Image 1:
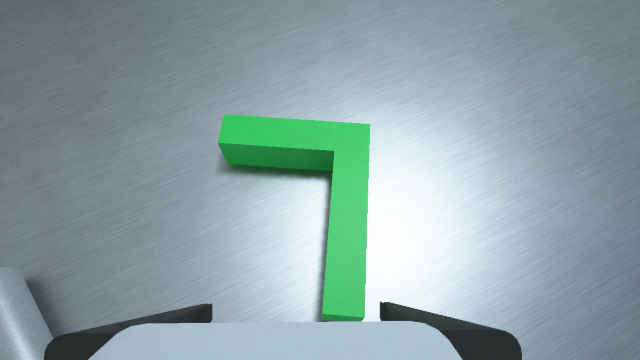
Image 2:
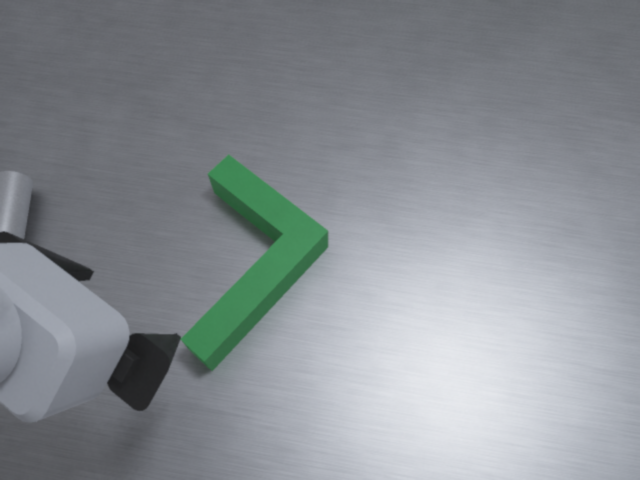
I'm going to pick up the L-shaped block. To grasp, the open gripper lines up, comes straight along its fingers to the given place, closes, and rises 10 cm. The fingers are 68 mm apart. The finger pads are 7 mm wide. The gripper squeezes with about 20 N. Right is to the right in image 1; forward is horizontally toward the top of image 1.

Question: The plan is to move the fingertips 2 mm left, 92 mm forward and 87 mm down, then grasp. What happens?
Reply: A finger hits the L-shaped block on the way in.

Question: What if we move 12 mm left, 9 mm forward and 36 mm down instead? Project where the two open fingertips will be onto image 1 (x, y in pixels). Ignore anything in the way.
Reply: (209, 300) and (344, 299)

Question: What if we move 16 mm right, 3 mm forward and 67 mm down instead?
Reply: (271, 320) and (391, 318)

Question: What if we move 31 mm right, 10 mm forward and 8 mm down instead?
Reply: (289, 290) and (445, 288)
